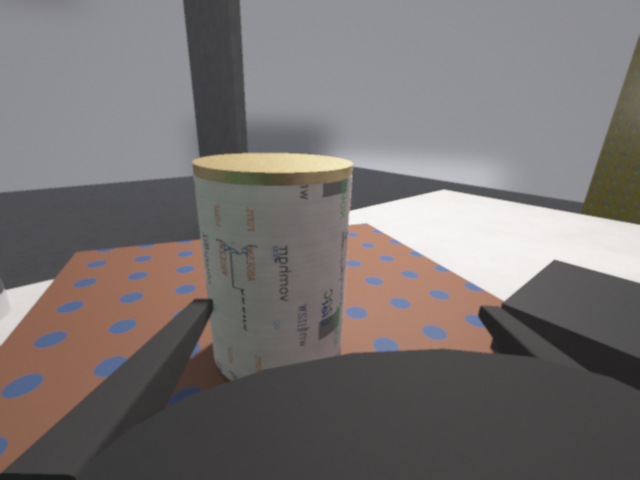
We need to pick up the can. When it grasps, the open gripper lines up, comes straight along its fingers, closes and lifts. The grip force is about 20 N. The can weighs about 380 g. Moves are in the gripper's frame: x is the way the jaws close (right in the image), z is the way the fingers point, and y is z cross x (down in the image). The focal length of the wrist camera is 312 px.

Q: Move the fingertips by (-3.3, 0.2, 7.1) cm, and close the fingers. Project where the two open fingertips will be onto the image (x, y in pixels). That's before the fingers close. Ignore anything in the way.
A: (195, 235) and (356, 239)

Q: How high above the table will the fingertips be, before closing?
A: 6.8 cm

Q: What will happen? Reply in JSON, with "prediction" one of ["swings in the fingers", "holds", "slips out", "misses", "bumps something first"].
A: {"prediction": "holds"}
